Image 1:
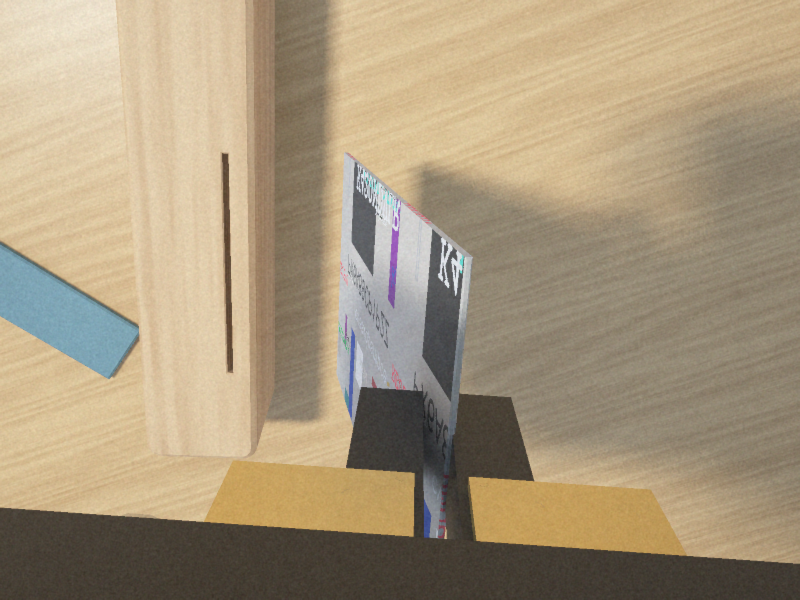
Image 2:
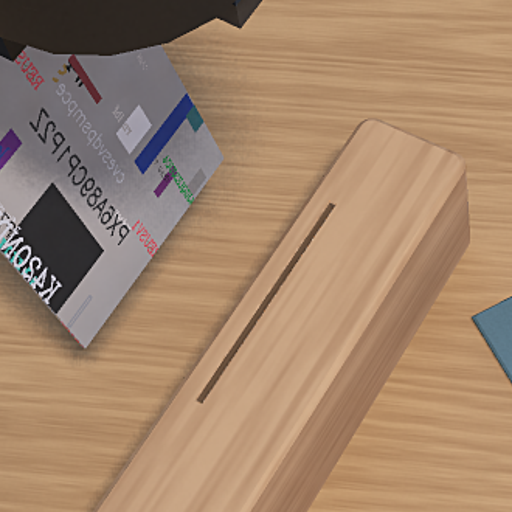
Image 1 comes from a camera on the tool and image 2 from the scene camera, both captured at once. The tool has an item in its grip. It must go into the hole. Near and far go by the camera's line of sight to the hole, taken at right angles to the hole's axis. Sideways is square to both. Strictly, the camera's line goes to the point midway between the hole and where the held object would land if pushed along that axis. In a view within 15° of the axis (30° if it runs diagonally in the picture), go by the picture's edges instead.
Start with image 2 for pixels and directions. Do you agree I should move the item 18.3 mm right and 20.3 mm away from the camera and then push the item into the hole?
Not yet. That move goes the wrong way. Tilt the item's tail end 6° right and 8° towards the camera, pivoting on its tip. Move the item 18.3 mm right and 20.3 mm towards the camera. Then guide it straight in.
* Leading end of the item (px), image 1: (341,269)
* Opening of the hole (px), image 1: (227,269)
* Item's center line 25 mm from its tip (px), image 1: (359,304)
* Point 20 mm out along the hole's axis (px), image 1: (208,296)
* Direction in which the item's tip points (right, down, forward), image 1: [-0.22, -0.33, 0.92]
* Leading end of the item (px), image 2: (156,249)
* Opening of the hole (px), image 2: (268,298)
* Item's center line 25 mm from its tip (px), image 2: (110,183)
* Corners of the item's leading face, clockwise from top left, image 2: (218,162), (221,163), (89,343), (86,342)
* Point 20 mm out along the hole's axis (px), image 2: (252,254)
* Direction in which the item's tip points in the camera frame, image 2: [0.21, 0.57, 0.80]
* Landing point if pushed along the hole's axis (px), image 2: (160,257)
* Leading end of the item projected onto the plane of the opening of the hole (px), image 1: (342,264)
